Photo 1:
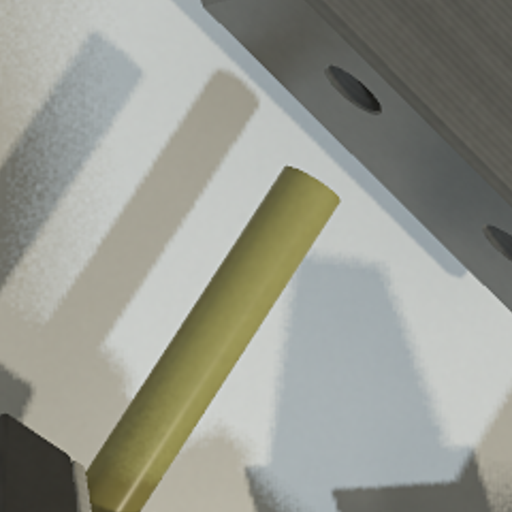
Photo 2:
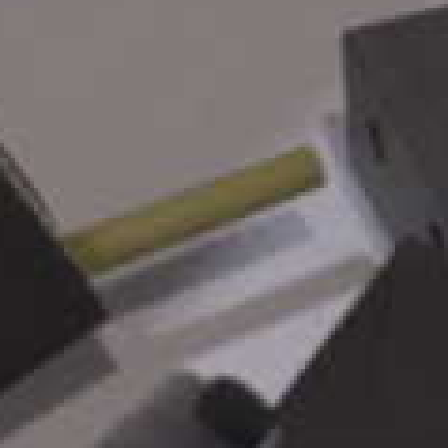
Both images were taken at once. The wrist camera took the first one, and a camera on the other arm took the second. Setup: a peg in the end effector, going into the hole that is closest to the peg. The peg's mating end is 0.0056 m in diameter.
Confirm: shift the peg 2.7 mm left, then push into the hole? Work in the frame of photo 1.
Not yet. Swing the peg's rear end 8° left and 2° towards the camera, pivoting on its tip. Then make that move, and push it straight in.
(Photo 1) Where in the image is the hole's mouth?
x=352, y=90
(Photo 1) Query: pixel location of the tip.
x=312, y=184
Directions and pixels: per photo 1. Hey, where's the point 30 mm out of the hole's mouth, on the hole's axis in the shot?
x=124, y=347
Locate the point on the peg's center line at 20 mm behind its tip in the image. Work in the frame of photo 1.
x=185, y=379
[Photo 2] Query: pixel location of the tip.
x=315, y=165
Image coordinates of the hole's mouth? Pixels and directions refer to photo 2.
x=376, y=142
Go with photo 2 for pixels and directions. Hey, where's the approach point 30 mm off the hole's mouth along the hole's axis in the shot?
x=139, y=206
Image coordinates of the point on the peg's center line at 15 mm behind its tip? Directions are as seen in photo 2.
x=201, y=209
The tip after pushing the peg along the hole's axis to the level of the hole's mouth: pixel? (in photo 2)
x=383, y=147
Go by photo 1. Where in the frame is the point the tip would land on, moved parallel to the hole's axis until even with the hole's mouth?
x=378, y=109
